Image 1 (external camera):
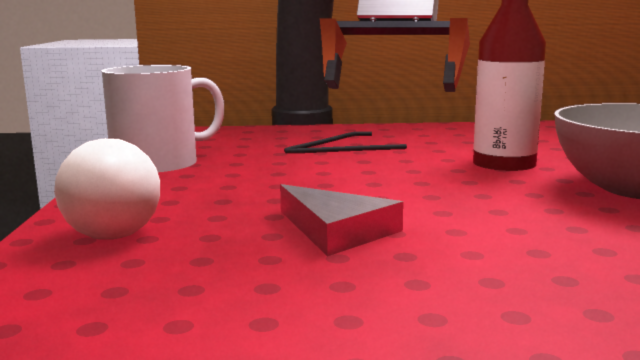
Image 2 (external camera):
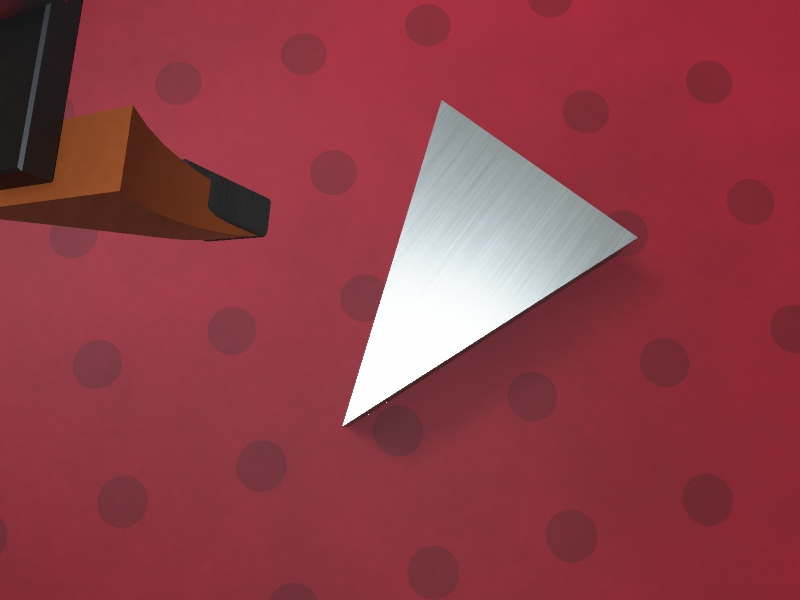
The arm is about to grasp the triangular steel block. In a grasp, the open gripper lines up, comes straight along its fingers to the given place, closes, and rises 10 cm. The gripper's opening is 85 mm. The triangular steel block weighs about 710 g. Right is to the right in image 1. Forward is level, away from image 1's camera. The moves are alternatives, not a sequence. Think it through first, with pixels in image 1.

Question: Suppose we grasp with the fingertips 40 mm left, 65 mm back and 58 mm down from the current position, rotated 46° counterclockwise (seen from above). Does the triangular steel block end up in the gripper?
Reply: Open fingertips: (286, 187) and (389, 171)
Their height above the table: 46 mm
Way in: clear.
Between the pads: nothing. They close 22 mm short of it.
Answer: No.

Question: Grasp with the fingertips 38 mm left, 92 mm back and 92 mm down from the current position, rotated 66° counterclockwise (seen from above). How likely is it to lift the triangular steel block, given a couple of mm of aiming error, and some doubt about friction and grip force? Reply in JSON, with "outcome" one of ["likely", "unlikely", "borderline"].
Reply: Open fingertips: (303, 255) and (381, 222)
Their height above the table: 12 mm
Way in: a finger hits the triangular steel block at (364, 202).
Answer: {"outcome": "unlikely"}
